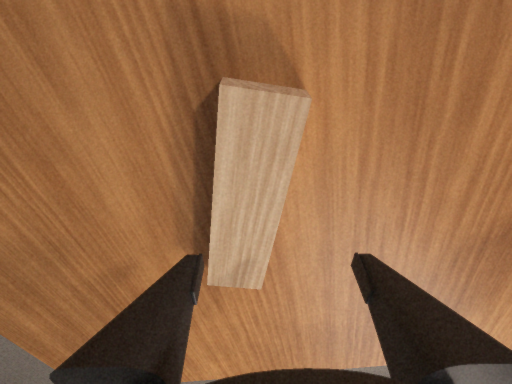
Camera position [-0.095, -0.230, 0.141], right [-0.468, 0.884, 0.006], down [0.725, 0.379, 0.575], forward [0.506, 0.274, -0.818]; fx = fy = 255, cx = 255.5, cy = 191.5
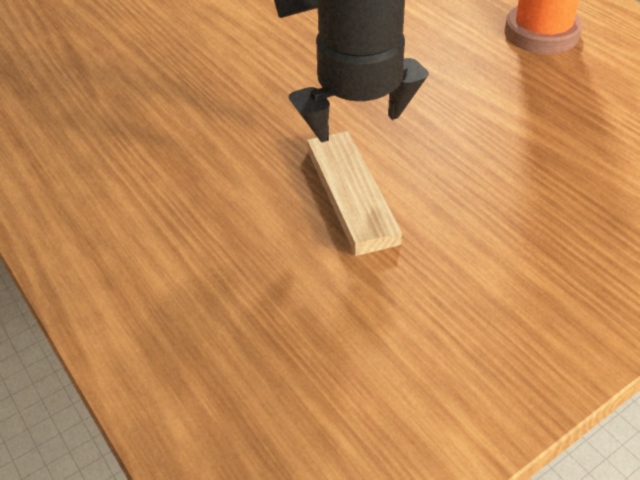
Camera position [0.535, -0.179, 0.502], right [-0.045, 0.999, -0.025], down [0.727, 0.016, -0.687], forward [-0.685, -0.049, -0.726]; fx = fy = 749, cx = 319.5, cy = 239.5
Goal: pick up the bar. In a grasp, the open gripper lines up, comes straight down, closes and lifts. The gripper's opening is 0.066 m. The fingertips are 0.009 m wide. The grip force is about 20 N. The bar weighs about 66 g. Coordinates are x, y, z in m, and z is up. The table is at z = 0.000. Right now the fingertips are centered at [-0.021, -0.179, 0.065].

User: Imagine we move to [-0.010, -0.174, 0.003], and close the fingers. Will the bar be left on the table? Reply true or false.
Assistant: true
